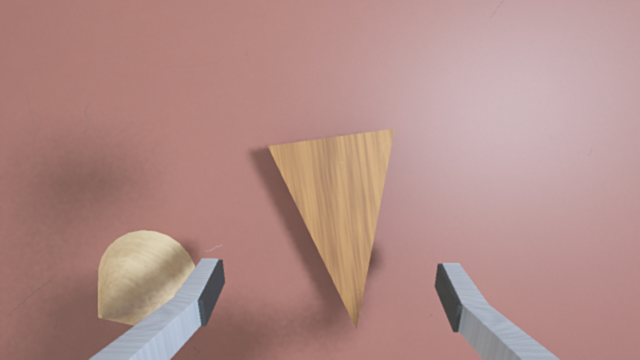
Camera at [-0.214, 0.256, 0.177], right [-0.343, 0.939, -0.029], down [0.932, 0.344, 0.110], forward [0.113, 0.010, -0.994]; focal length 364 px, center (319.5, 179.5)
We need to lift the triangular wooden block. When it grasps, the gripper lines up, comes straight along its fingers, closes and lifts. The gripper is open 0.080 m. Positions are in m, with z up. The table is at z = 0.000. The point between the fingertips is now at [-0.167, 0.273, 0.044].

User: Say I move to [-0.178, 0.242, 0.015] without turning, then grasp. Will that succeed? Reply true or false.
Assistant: false
